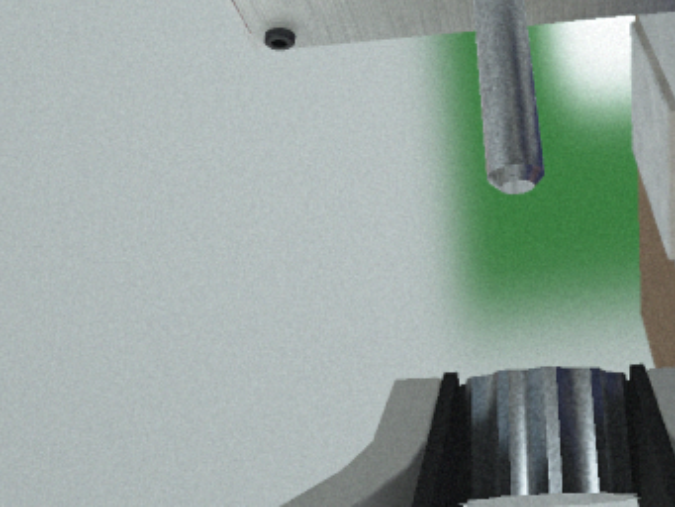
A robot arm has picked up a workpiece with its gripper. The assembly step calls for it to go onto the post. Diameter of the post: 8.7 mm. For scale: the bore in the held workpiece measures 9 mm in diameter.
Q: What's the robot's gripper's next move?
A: Tilt the workpiece's back end 3 degrees to the right, pivoting on its leading end. Move the workpiece 1.1 mm to the left and 2.3 mm nearer to the camera. Then push it straight on.
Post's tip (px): (517, 187)
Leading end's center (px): (544, 384)
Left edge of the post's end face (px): (499, 188)
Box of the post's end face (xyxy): [499, 180, 534, 193]
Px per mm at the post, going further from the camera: 2.6
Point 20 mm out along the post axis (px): (530, 324)
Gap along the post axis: 27.2 mm
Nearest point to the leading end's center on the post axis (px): (536, 381)
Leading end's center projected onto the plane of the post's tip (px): (524, 192)
